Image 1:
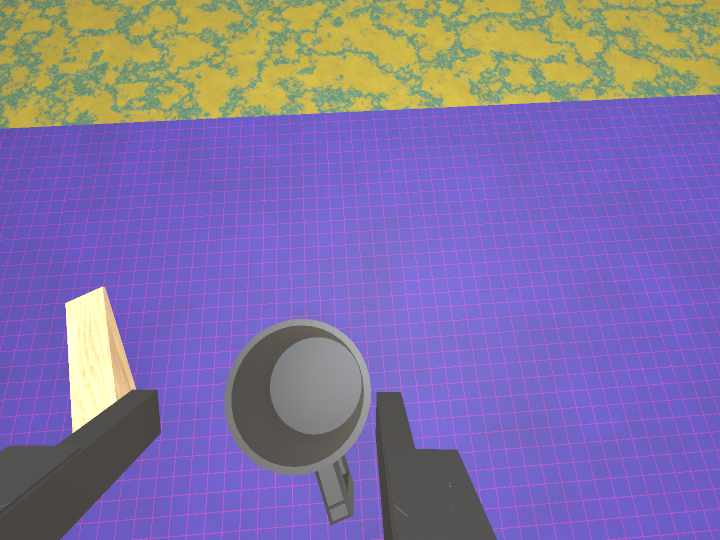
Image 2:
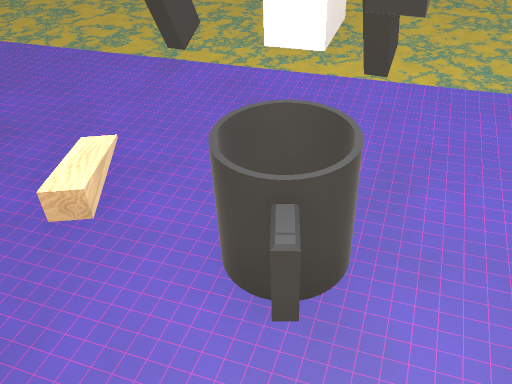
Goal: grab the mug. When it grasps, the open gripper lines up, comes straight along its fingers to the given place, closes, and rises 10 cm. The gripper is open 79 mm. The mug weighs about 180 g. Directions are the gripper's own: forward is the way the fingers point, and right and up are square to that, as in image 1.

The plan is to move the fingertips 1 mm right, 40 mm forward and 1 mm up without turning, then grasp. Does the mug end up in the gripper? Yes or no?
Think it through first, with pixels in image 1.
Open fingertips: (213, 362) and (374, 363)
Their height above the table: 85 mm
Way in: clear.
Between the pads: nothing. They close 5 mm short of it.
Answer: No

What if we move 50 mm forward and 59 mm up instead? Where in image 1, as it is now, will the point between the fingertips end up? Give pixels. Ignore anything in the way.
(293, 243)

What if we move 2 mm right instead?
(274, 412)
